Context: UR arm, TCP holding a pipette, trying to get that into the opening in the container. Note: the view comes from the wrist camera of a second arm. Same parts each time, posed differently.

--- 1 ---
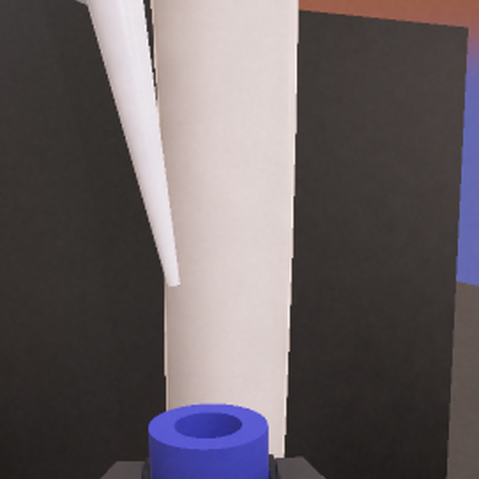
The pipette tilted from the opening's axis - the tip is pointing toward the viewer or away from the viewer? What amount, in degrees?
15° toward
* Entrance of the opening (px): (208, 424)

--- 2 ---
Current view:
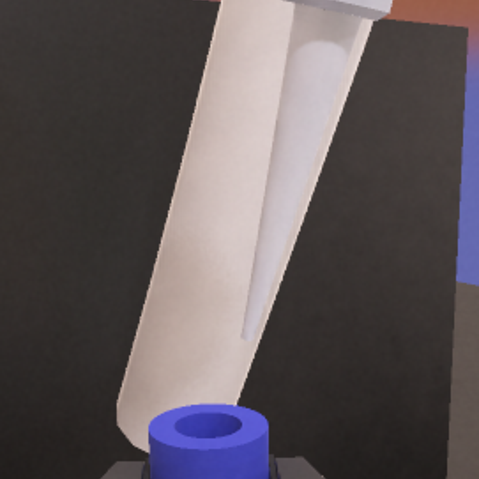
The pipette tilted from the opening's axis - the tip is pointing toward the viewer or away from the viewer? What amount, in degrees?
10° away
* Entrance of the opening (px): (208, 424)

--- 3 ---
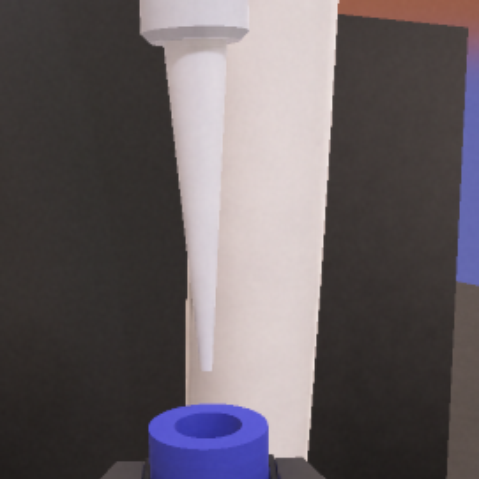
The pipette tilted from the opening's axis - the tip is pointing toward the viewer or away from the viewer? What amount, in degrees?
0°
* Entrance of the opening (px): (208, 424)

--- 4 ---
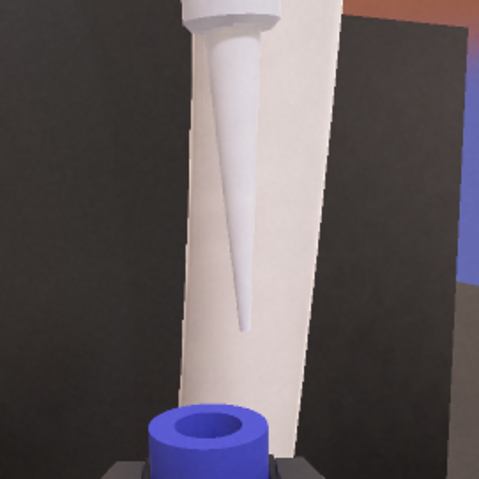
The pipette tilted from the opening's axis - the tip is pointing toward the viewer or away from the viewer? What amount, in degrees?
1° toward
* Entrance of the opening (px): (208, 424)

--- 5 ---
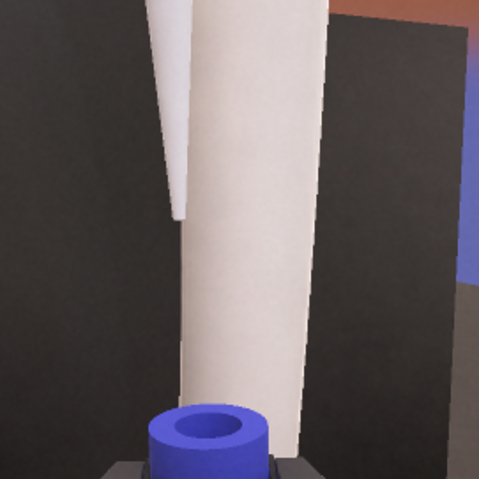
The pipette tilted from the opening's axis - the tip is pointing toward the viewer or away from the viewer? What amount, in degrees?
3° away
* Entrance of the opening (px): (208, 424)
